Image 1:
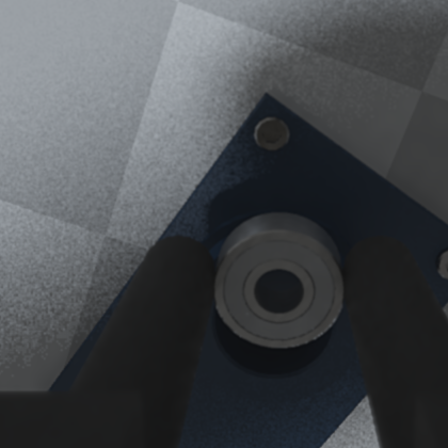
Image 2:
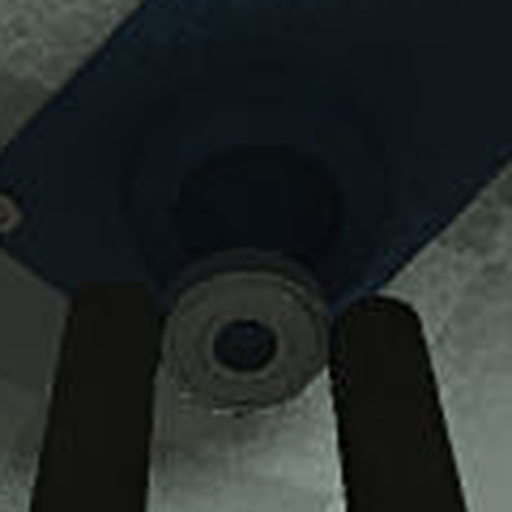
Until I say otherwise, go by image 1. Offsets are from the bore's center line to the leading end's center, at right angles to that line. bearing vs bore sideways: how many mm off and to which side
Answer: 1 mm, right
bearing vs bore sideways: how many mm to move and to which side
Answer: 1 mm, left
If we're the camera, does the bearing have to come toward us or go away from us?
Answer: away from us
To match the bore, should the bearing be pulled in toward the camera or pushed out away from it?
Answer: Pushed out
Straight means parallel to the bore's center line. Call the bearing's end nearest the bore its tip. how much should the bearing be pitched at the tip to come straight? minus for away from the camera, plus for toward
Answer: -3°
